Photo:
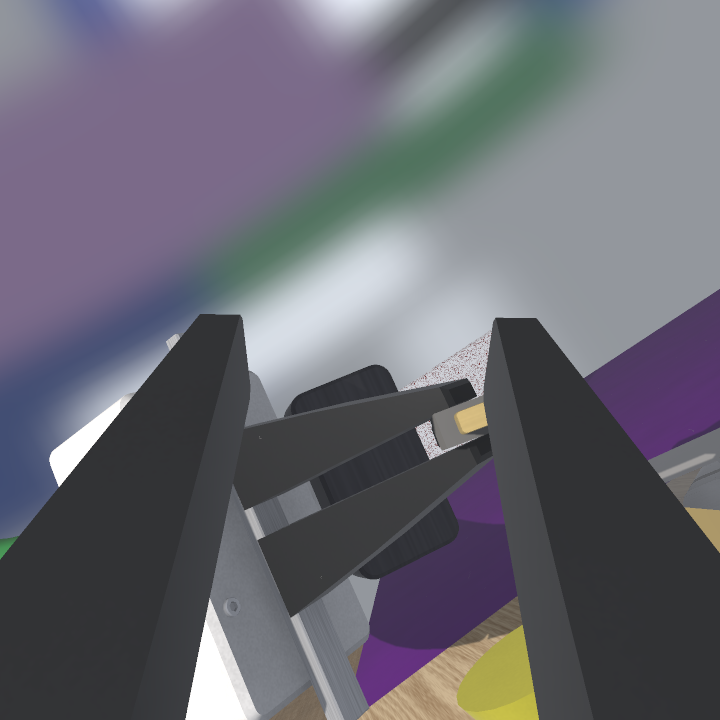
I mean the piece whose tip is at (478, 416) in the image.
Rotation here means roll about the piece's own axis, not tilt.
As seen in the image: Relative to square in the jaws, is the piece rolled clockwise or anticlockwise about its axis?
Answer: clockwise
